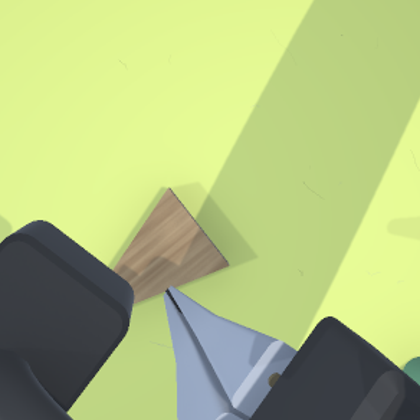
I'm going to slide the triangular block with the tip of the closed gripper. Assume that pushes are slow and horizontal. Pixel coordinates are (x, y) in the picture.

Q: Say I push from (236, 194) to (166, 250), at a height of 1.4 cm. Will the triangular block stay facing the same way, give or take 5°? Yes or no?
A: Yes
